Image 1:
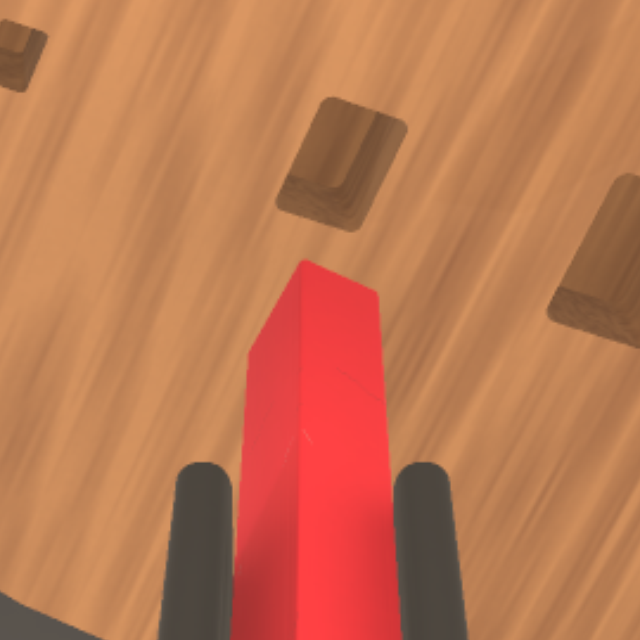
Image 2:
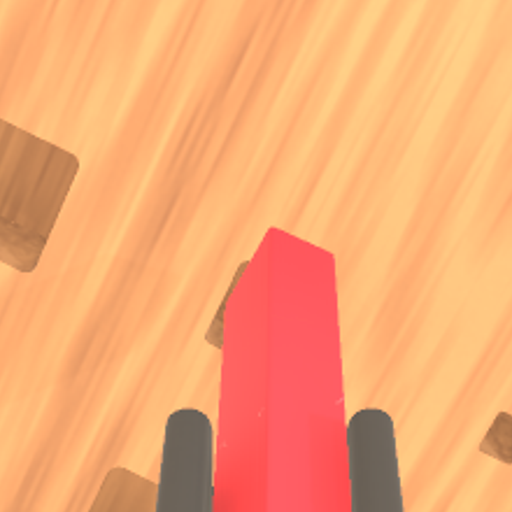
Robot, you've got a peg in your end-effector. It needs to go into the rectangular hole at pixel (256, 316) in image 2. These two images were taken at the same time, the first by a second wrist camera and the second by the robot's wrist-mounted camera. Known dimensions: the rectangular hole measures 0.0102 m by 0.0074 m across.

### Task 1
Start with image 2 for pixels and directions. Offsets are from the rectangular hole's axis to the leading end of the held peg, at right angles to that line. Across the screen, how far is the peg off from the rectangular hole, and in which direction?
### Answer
0.8 mm to the right
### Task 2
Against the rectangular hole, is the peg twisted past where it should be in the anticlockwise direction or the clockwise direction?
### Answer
clockwise
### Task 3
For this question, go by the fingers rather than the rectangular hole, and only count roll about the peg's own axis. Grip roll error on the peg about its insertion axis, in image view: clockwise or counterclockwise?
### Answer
clockwise
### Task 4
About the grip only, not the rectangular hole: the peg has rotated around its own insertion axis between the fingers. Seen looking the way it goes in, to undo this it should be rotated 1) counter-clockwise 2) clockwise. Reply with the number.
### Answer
1
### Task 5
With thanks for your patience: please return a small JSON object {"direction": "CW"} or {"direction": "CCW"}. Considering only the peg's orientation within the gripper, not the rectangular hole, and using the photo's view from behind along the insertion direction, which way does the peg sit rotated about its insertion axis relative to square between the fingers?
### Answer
{"direction": "CW"}
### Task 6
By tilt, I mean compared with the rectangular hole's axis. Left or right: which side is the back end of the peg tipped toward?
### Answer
Right
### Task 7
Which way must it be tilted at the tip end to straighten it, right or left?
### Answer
right
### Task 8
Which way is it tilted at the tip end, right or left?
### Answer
left
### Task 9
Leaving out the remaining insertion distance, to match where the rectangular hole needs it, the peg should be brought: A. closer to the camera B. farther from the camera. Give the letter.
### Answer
B
